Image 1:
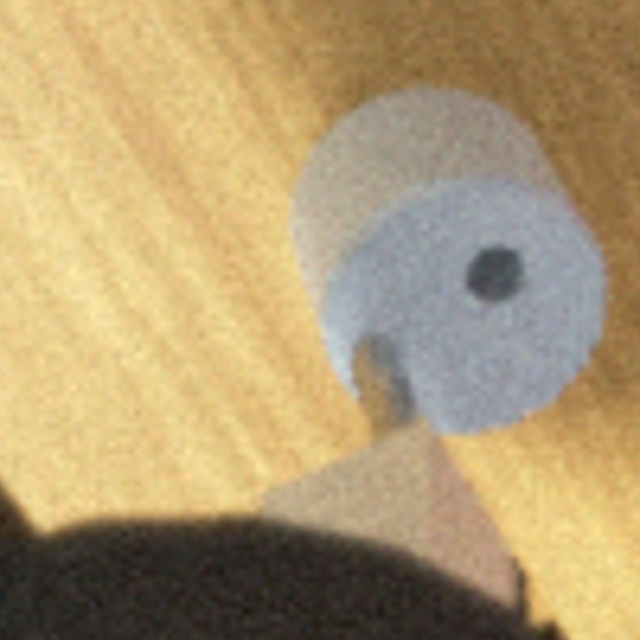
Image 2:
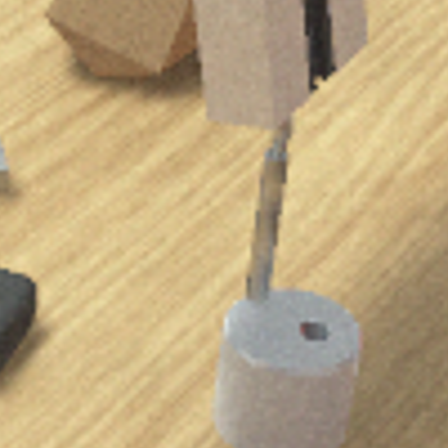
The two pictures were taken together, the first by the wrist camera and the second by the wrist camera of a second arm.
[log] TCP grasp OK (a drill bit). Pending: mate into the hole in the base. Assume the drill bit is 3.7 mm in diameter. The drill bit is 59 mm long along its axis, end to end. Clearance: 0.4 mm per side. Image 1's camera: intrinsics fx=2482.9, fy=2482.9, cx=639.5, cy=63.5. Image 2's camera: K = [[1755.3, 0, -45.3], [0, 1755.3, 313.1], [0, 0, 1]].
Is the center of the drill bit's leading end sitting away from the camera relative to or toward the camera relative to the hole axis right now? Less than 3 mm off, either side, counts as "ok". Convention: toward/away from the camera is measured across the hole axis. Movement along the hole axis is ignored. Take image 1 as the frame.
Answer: ok
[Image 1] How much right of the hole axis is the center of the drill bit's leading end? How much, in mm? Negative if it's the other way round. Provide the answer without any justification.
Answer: -10.5
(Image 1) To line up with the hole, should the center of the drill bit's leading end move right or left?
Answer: right
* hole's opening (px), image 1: (496, 276)
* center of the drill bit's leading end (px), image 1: (373, 355)
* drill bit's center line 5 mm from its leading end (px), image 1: (382, 386)
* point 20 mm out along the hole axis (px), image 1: (559, 402)
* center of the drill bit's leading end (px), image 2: (256, 297)
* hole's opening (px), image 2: (315, 331)
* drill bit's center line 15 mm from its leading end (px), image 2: (268, 217)
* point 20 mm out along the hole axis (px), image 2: (333, 225)
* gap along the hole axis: 1.5 mm
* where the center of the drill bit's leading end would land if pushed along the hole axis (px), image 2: (255, 304)
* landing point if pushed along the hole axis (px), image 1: (369, 346)
